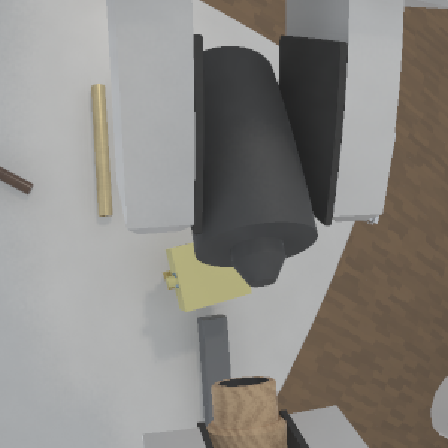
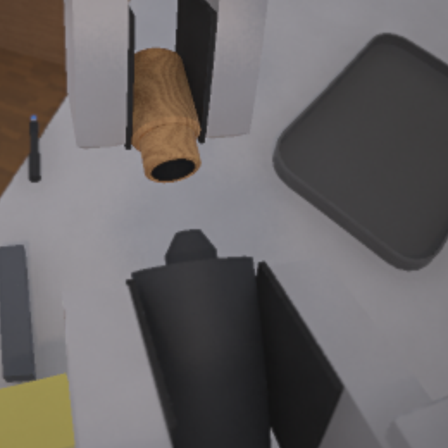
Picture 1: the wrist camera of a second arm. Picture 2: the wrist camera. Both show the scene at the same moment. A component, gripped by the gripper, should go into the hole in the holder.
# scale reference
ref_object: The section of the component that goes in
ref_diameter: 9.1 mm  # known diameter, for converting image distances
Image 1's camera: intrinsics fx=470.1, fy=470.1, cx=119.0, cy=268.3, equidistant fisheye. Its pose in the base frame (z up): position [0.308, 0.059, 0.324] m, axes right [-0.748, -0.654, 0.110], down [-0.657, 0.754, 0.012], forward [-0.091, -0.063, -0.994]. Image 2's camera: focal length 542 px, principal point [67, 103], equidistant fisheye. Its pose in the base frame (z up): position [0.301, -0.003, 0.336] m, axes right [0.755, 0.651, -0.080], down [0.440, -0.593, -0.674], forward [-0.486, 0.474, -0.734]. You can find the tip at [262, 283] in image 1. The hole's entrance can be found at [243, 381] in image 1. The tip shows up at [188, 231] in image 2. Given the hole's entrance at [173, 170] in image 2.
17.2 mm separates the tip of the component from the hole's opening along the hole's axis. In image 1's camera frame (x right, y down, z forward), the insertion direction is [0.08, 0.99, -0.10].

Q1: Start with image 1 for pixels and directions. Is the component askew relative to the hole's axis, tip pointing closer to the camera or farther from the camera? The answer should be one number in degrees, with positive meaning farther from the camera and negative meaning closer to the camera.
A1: -12

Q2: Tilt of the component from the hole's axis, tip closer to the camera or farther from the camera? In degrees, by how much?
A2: 12° closer

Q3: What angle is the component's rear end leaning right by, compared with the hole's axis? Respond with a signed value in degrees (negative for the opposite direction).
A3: -2

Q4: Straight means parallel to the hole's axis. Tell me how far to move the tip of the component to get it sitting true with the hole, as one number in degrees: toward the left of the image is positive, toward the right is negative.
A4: 2°

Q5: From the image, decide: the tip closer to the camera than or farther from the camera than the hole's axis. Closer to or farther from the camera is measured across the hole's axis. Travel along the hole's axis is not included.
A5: closer

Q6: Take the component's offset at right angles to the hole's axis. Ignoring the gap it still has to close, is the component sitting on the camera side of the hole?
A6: Yes
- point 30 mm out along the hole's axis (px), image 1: [227, 219]
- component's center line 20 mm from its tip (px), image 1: [243, 175]
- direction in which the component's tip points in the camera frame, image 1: [0.07, 0.95, -0.31]
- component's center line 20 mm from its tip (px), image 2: [200, 345]
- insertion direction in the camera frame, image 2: [-0.09, -0.81, 0.58]
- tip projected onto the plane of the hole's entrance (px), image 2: [170, 148]
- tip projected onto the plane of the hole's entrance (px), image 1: [271, 386]

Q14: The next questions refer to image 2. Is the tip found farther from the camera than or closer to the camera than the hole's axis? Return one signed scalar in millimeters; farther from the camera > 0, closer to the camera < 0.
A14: -9.3
